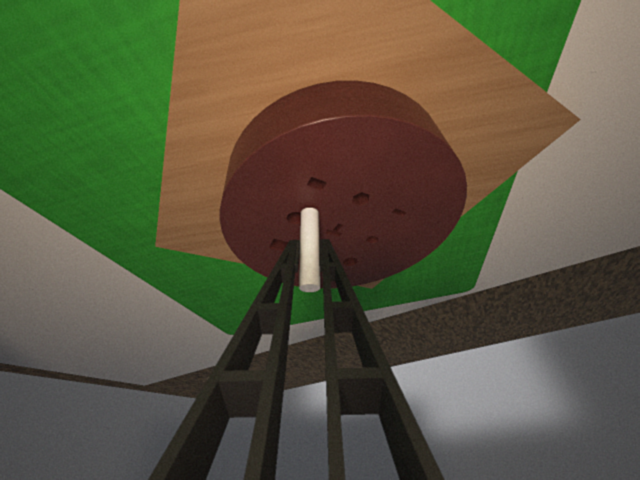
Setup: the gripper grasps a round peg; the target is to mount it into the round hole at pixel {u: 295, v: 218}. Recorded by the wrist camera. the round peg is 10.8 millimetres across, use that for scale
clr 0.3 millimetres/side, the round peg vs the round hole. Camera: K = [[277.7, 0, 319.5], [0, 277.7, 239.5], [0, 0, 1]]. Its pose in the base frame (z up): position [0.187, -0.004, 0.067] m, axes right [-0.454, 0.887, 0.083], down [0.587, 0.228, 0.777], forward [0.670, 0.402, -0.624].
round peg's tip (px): (309, 213)
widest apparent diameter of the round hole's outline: 18 px
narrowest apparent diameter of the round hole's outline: 12 px
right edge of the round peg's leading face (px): (318, 213)
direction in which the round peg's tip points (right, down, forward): [-0.02, -0.84, 0.54]
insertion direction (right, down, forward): [-0.08, -0.78, 0.62]
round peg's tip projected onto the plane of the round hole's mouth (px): (309, 210)

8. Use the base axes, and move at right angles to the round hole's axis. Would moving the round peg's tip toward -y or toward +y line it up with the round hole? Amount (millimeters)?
-y, 5.5 mm

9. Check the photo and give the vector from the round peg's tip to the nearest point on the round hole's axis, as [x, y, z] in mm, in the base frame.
[9.3, -5.5, 0.0]

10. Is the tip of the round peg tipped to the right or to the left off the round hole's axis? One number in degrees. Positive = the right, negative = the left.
4

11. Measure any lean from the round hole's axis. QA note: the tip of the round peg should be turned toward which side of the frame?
Left

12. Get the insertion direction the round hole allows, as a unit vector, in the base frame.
[0.00, 0.00, -1.00]

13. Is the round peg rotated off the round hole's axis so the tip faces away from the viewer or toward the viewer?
toward

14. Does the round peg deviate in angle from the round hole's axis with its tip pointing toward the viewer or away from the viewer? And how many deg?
toward, 6°

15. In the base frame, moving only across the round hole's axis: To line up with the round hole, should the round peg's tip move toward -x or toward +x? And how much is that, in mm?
+x, 9.3 mm

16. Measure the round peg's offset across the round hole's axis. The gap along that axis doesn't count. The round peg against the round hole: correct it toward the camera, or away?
away

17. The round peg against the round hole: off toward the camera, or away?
toward the camera
